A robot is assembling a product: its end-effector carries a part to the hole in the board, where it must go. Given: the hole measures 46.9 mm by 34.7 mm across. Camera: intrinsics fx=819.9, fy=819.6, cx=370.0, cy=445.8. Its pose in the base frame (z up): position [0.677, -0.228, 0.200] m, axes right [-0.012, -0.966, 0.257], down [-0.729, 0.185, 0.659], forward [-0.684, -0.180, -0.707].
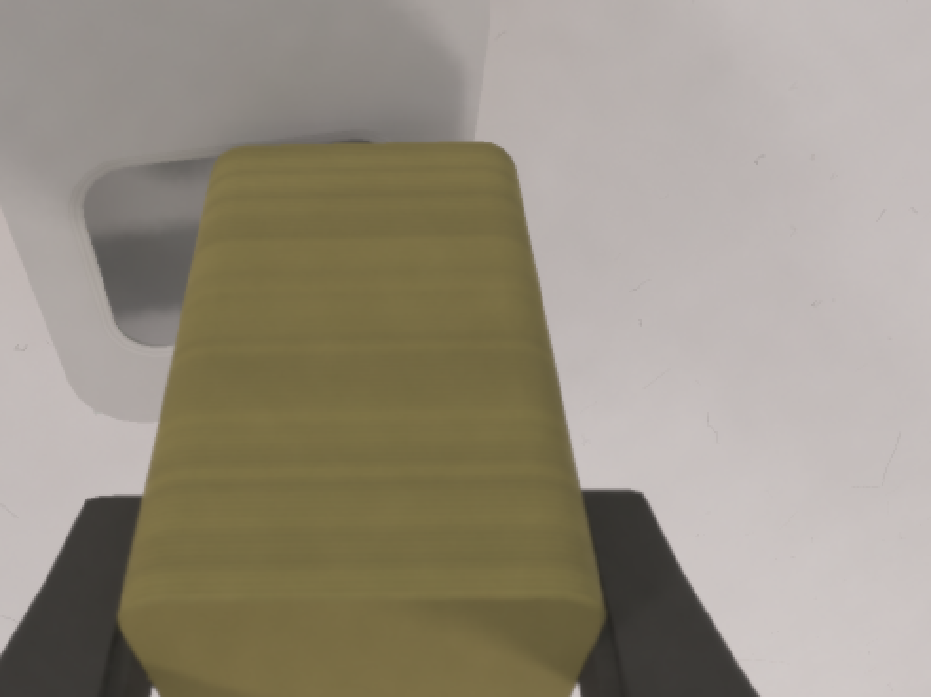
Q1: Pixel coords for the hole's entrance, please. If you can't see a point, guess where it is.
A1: [252, 254]

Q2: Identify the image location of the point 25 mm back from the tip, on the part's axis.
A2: [364, 351]

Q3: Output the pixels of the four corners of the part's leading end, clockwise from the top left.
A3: [208, 147], [516, 141], [494, 308], [239, 312]

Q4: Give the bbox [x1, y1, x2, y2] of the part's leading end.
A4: [208, 141, 516, 312]

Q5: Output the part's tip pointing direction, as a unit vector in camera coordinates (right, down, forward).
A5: [0.00, -0.78, 0.63]

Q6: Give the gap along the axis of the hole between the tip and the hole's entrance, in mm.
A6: 6

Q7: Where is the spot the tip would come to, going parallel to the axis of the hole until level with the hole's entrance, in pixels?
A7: [355, 213]

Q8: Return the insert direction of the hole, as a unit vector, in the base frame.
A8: [0.15, 0.00, -0.99]

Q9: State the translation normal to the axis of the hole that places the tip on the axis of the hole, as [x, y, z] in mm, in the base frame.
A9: [-5.0, 16.7, -0.8]

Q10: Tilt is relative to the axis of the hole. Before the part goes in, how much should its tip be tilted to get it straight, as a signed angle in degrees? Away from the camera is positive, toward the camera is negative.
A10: -4°

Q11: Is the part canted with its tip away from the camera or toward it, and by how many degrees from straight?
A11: Tip away from the camera, 4°

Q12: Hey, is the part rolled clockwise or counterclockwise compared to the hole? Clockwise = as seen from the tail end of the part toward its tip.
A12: Counterclockwise

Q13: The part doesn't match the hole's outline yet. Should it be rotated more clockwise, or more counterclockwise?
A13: It should be rotated more clockwise.

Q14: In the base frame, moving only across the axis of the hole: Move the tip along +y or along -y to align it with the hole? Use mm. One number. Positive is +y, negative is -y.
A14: 17

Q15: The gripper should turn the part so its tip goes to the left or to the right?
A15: So the tip goes to the left.

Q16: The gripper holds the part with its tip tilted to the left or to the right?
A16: The tip is tilted to the right.

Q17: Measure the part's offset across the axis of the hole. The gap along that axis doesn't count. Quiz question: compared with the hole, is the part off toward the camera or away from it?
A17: Toward it

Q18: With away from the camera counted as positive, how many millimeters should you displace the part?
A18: 1 mm

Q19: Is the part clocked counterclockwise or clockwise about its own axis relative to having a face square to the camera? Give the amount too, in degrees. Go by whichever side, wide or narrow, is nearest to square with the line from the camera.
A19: 1° counterclockwise
